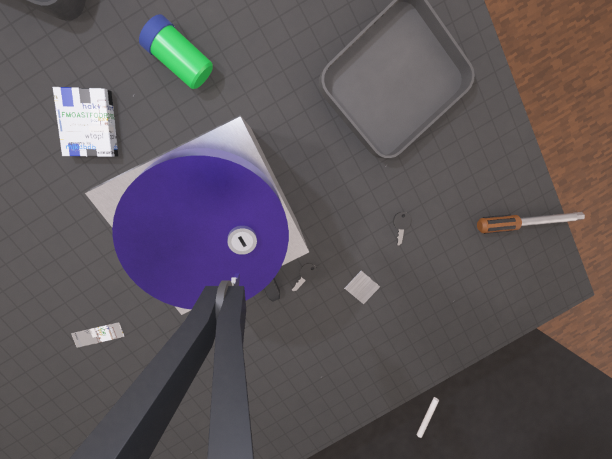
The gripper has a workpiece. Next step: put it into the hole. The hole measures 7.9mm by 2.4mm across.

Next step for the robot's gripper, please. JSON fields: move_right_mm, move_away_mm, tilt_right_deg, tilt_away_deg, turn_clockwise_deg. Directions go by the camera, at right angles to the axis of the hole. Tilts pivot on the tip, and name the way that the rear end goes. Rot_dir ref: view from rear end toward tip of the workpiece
{"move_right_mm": 3.0, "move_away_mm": 3.3, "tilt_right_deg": 11, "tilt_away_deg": 5, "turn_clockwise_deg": -25}

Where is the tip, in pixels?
(237, 275)

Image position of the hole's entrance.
(242, 241)

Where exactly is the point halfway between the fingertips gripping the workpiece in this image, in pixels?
(226, 298)

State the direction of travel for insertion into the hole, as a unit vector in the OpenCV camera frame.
[-0.18, -0.39, 0.90]

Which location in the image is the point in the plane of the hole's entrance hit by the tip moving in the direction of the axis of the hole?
(237, 236)

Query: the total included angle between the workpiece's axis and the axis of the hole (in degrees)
12°
